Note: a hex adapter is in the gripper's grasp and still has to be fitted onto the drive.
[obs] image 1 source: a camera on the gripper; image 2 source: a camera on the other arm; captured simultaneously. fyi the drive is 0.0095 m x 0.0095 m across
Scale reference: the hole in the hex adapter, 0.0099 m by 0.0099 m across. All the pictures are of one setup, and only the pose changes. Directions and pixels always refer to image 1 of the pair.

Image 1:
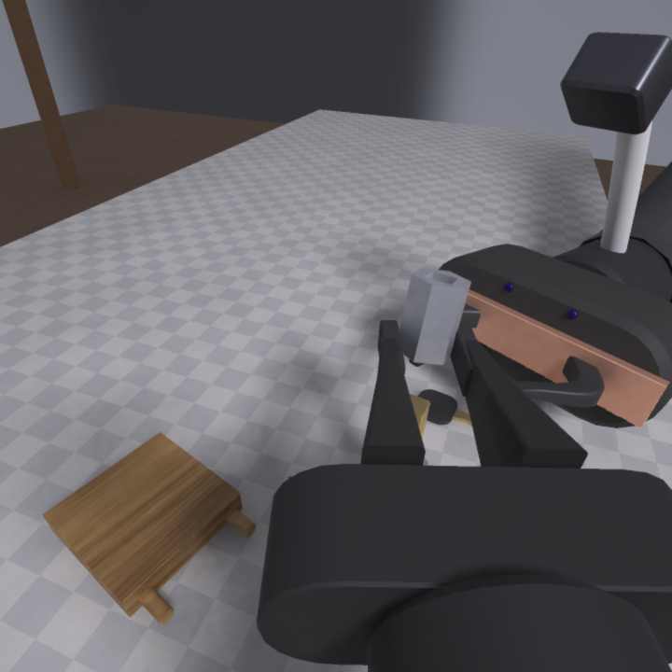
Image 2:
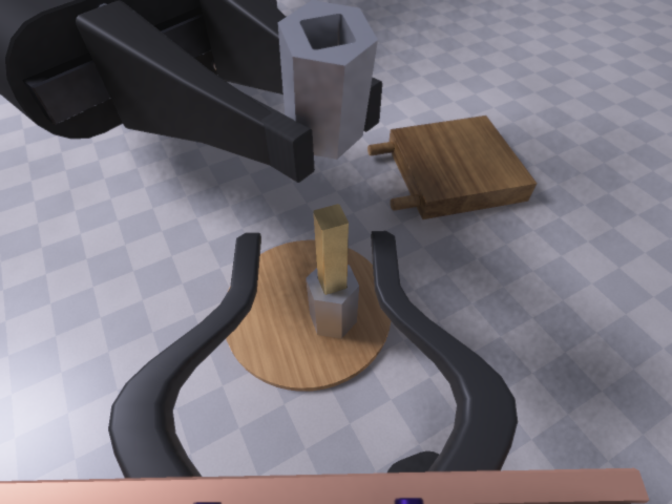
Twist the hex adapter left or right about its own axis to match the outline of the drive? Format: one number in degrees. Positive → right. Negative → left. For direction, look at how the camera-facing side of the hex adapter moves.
0
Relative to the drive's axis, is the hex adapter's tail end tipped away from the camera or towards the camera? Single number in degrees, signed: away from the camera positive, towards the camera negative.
11
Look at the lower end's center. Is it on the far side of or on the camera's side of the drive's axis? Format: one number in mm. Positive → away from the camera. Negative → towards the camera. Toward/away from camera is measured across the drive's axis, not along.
-4.0
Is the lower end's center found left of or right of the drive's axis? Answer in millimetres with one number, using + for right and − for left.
-1.1

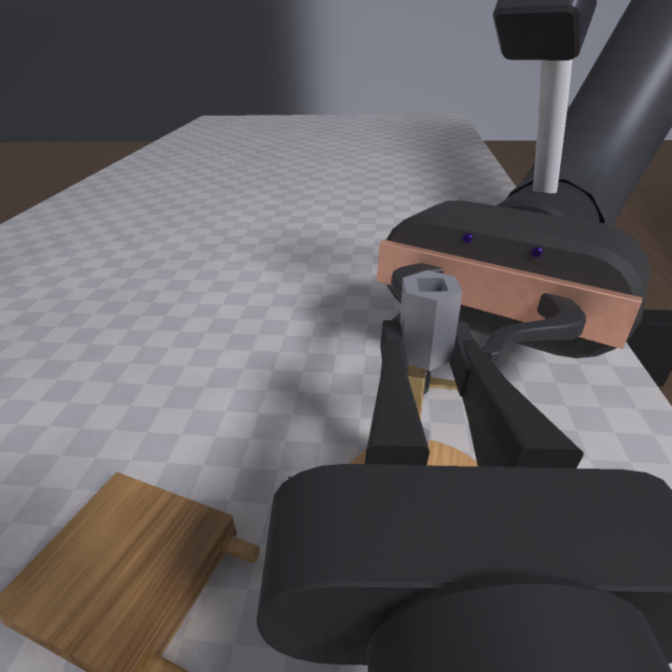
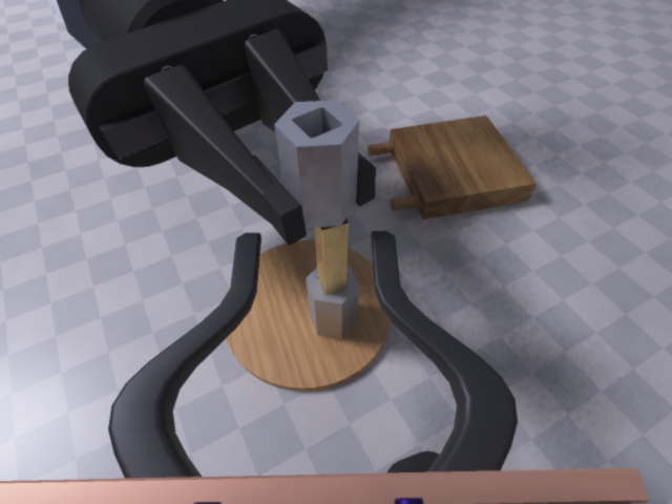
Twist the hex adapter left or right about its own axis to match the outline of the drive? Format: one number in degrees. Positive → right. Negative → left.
-14
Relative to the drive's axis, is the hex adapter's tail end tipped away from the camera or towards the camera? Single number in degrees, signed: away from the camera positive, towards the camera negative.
0
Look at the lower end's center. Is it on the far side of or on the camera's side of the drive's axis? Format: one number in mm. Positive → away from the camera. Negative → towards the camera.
0.8
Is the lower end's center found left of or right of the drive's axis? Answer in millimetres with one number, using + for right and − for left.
3.4

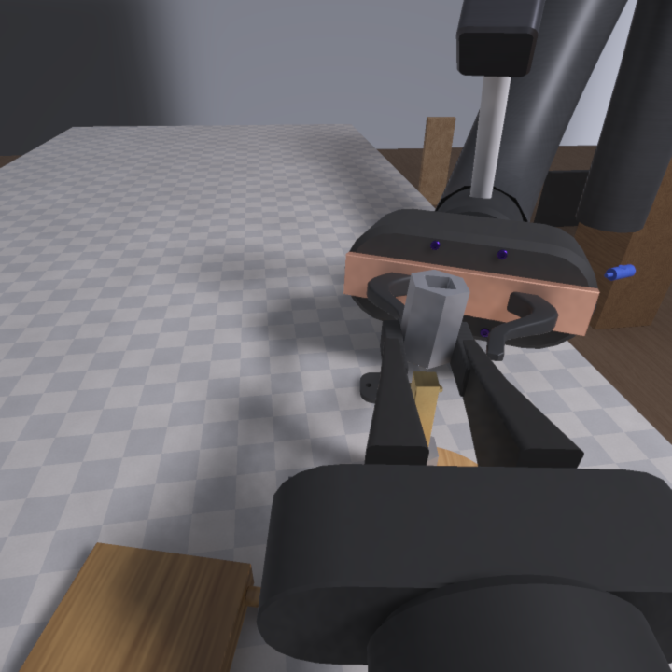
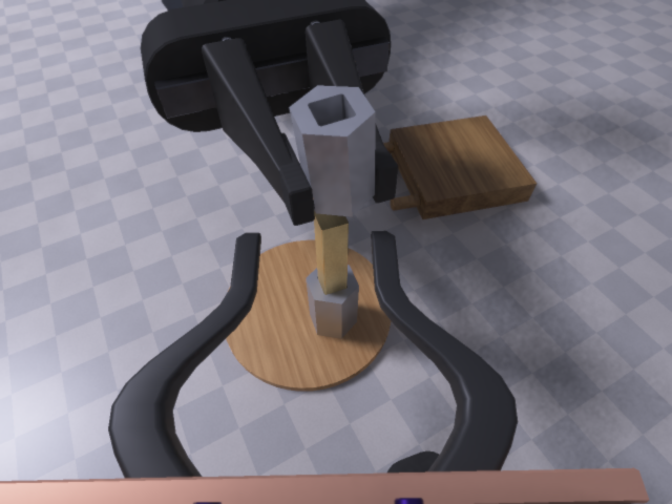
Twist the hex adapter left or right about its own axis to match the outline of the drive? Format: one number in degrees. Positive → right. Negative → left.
0
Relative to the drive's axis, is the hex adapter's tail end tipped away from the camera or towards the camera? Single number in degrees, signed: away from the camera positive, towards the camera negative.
3
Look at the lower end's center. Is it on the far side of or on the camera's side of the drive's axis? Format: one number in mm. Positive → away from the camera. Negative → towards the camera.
0.8
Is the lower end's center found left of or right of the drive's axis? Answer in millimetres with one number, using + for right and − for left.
-2.8

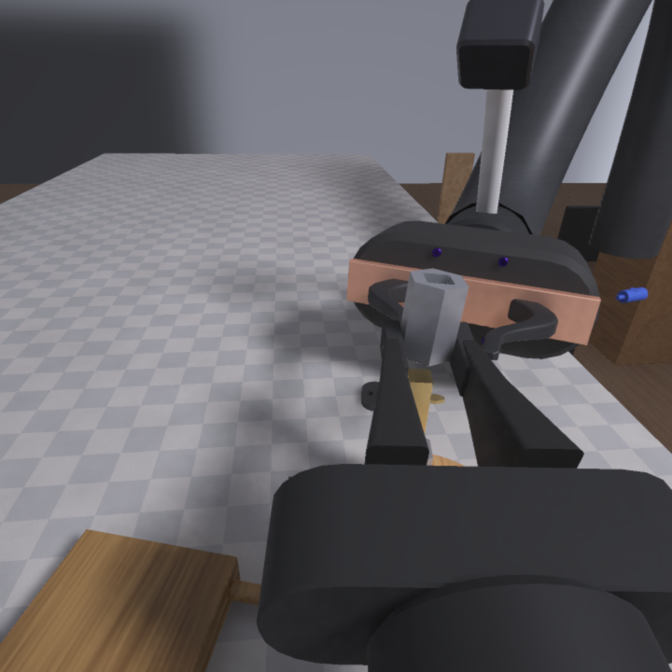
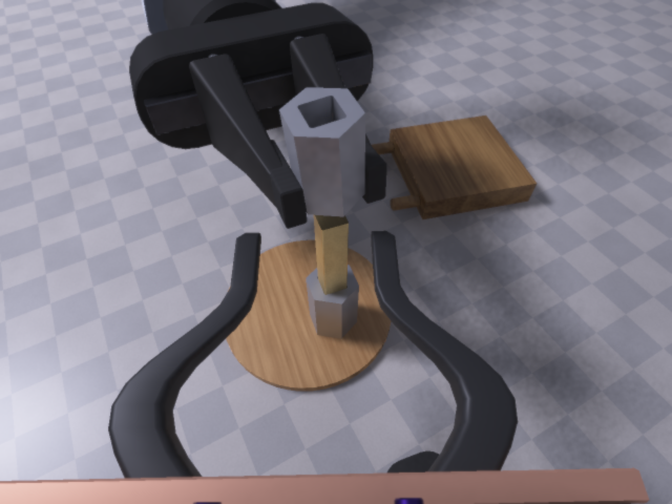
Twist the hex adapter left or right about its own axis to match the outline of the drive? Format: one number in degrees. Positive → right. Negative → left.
-3
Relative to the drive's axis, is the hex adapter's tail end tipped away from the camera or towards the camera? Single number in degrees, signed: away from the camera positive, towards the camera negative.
4
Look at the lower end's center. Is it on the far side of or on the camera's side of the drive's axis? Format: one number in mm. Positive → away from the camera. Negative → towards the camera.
-0.1
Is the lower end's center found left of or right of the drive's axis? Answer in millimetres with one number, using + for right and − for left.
0.1
